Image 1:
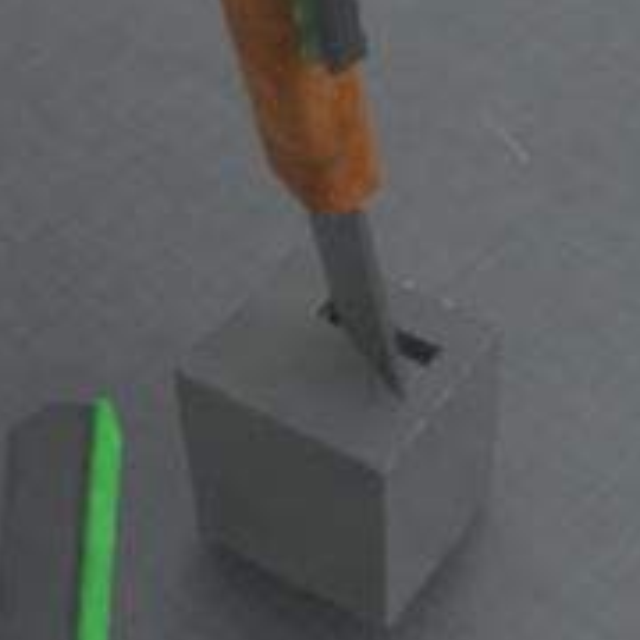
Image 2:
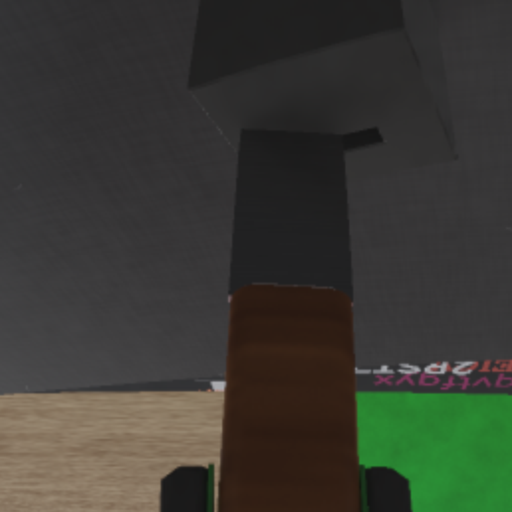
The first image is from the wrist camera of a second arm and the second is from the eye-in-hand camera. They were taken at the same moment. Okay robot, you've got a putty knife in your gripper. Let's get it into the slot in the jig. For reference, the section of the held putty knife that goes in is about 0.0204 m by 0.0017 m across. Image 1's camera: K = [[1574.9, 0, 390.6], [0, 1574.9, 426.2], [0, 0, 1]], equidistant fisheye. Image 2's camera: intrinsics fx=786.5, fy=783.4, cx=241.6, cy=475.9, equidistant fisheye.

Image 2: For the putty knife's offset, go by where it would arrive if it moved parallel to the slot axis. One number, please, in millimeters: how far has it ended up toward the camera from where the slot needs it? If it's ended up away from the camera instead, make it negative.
+5.2 mm
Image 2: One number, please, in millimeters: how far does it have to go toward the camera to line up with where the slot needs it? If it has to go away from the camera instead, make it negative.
-5.2 mm
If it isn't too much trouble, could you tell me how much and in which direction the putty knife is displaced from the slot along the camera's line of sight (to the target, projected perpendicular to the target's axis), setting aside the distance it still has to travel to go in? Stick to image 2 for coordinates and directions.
5.2 mm toward the camera
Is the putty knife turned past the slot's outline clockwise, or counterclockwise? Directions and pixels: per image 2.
clockwise
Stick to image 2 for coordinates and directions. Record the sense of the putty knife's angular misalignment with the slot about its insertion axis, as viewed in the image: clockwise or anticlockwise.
clockwise
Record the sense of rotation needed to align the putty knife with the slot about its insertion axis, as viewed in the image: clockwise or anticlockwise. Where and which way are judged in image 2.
anticlockwise
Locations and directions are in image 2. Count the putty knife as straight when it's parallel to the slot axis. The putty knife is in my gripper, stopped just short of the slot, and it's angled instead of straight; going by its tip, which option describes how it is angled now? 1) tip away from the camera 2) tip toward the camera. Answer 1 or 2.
1
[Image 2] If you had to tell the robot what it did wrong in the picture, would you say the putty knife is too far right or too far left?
I'd say it's too far left.
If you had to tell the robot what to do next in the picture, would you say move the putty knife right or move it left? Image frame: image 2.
I'd say move it right.
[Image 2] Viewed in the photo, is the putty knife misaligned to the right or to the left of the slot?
Left
